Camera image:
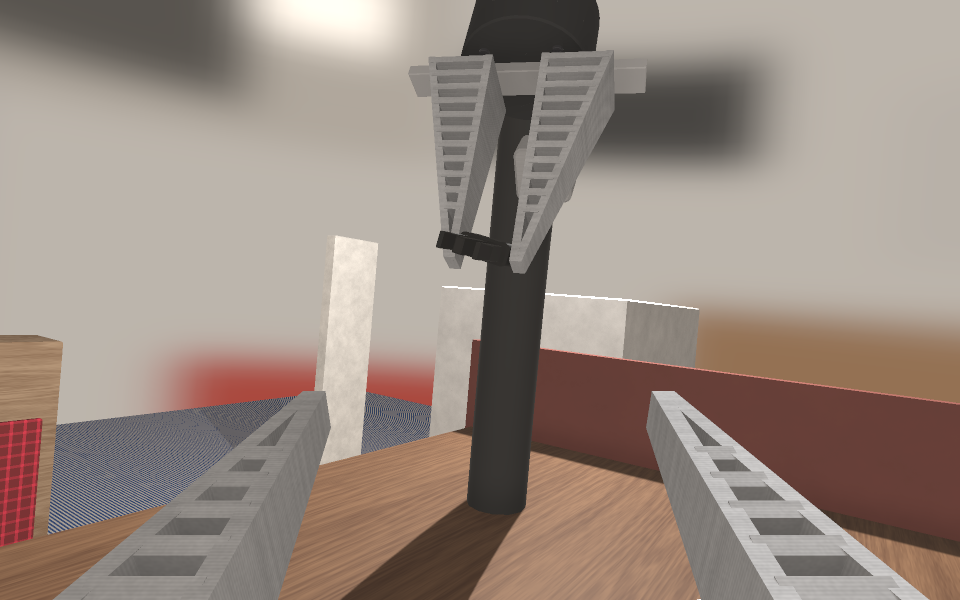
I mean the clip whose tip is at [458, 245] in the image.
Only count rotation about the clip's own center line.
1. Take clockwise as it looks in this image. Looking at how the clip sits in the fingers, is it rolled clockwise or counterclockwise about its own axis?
clockwise

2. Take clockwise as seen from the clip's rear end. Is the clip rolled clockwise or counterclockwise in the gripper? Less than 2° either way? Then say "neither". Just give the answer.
counterclockwise
